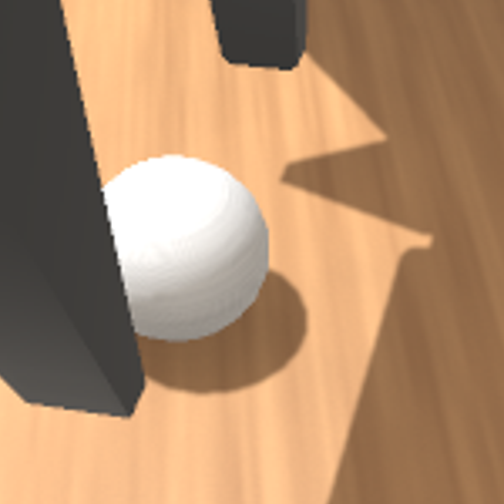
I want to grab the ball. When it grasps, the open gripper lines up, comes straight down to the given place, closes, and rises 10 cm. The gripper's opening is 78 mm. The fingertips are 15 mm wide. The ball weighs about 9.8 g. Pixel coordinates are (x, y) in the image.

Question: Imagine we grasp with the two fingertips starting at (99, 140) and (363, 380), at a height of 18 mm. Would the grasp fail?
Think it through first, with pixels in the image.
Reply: Way in: clear.
The fingers overlap it by 14 mm from their tips.
Width at the pads: 30 mm
Once gripped, the pads press on it about 10° from head-on.
Weight: about 9.8 g
Center of mass: (176, 248), 4 mm horizontally from the middle of where it's gripped
The pads can hold that.
Answer: No.
